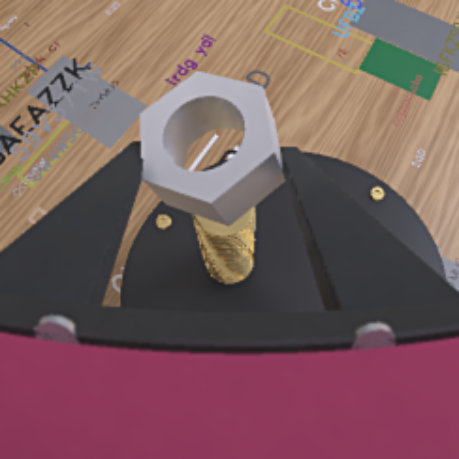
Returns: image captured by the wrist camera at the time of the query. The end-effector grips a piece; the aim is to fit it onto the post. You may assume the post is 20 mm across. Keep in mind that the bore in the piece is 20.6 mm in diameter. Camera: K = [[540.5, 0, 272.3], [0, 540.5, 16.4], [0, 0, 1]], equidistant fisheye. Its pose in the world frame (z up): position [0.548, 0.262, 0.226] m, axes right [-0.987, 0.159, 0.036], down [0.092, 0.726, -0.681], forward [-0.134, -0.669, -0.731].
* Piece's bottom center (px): [221, 162]
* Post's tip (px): [223, 206]
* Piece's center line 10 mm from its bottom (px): [210, 145]
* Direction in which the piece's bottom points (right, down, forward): [0.18, 0.64, 0.75]
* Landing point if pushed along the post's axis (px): [225, 204]
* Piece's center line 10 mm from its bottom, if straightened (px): [219, 143]
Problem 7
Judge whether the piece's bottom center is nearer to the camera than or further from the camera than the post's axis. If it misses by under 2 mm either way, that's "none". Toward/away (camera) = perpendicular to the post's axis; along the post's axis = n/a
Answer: none
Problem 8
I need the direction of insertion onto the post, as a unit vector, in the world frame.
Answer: [0.00, 0.00, -1.00]
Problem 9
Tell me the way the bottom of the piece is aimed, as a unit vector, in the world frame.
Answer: [-0.21, -0.01, -0.98]
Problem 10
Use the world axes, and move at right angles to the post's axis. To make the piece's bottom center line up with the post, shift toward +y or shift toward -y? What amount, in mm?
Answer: +y, 0.6 mm
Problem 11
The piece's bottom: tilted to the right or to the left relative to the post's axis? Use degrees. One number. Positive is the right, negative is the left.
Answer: 12
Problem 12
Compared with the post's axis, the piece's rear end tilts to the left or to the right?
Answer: Left
